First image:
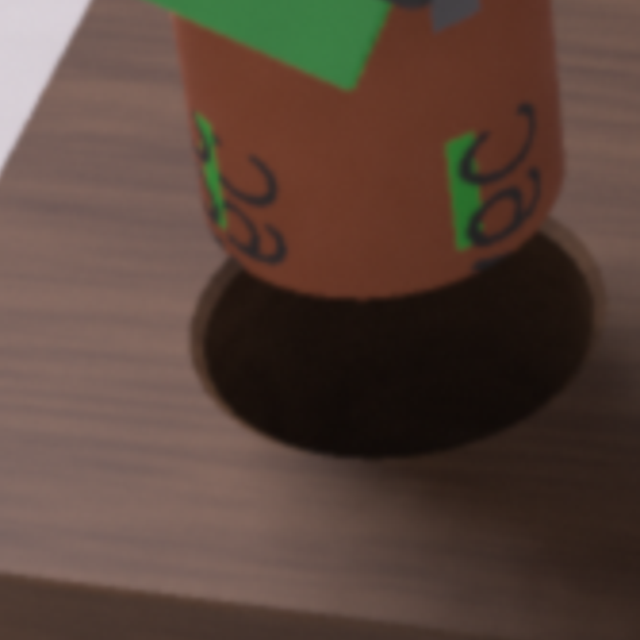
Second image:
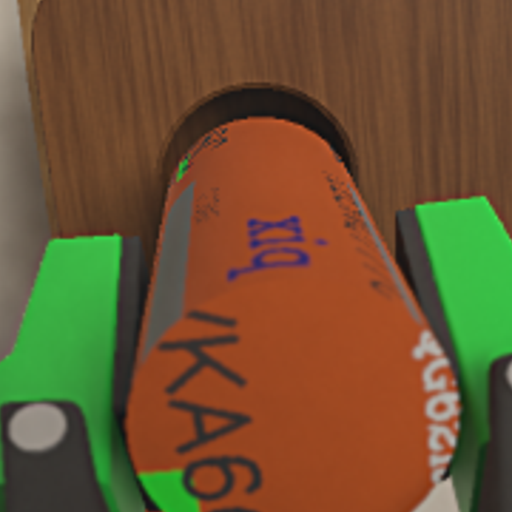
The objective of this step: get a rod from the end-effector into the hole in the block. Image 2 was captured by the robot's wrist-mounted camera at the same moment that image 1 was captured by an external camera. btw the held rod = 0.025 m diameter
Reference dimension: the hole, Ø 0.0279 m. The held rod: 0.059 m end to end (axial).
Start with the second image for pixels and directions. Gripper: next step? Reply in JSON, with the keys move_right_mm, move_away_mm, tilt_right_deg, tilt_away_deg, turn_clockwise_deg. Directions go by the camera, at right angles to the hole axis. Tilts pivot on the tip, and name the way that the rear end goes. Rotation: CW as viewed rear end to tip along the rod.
{"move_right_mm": 0.0, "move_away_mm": -0.3, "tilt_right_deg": 0, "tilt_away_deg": 0, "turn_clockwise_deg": 0}
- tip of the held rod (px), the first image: [382, 178]
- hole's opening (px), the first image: [396, 317]
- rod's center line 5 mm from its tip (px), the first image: [375, 120]
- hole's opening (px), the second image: [257, 183]
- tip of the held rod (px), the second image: [261, 210]
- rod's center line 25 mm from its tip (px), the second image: [270, 276]
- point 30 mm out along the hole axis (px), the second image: [267, 251]
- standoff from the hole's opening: 12.6 mm
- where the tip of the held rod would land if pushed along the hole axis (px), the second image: [257, 185]
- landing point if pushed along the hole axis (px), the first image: [399, 318]
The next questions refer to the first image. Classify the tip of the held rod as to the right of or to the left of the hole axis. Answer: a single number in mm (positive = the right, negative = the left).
0.3
